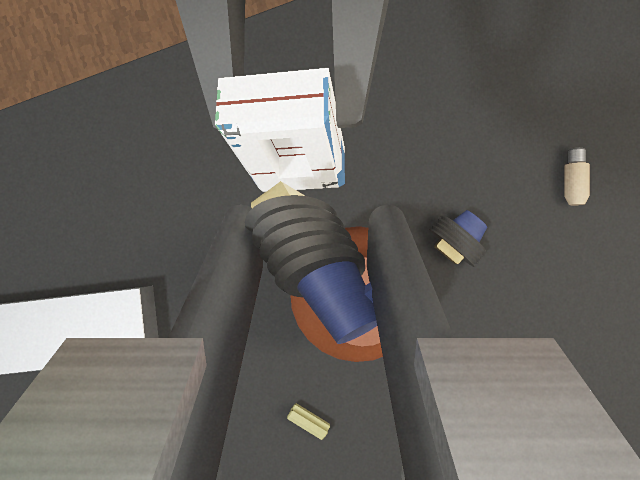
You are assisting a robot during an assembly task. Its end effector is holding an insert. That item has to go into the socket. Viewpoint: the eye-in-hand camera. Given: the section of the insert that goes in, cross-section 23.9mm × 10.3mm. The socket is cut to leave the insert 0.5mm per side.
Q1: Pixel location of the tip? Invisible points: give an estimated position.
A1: [283, 201]
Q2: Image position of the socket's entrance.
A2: [287, 159]
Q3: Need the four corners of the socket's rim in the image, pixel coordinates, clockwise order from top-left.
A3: [257, 140], [298, 137], [313, 176], [278, 178]
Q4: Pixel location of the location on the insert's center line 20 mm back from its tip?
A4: [319, 261]
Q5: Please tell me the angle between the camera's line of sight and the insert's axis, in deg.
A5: 66
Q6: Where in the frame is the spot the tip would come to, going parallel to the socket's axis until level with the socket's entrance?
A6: [285, 157]
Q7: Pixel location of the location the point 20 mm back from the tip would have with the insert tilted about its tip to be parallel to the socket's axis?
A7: [282, 271]
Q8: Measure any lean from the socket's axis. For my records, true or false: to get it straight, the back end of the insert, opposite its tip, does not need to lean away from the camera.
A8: False
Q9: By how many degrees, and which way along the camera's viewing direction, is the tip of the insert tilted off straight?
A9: 6° away from the camera
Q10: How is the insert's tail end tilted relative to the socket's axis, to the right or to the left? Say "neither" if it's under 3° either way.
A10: right
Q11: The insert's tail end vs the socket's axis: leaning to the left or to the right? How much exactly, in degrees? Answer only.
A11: 29° right
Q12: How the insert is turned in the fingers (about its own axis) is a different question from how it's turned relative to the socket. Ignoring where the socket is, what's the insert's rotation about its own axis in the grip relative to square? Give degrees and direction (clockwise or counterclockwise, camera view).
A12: 23° counterclockwise
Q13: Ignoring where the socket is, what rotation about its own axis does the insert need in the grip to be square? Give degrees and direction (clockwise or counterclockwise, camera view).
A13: 23° clockwise
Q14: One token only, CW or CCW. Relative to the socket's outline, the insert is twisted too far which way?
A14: CCW
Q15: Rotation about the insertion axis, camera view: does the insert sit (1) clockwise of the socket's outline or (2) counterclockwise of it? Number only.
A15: 2
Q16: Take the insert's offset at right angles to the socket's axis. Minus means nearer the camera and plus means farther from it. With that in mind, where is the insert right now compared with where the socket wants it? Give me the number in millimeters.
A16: -1.5 mm
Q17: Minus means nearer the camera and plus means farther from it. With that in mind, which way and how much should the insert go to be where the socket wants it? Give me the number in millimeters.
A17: +1.5 mm
